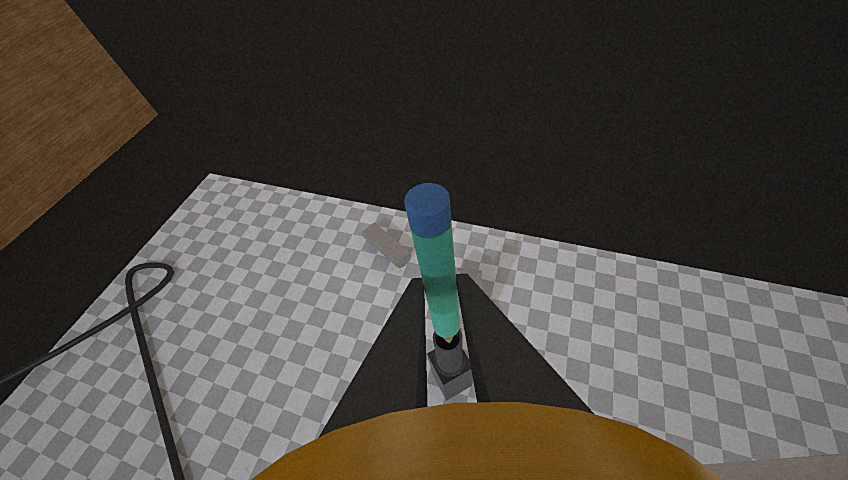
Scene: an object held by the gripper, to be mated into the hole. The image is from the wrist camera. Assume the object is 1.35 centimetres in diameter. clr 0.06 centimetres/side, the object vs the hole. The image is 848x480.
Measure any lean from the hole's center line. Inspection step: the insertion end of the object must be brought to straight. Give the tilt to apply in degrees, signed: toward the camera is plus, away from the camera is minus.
-2°

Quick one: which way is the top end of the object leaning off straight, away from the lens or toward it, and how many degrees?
Away from the lens, 2°

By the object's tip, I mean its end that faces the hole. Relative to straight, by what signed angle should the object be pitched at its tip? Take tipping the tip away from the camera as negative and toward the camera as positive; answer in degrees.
-2°

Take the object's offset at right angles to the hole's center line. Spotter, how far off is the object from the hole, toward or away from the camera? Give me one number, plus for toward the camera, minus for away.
+4.8 mm
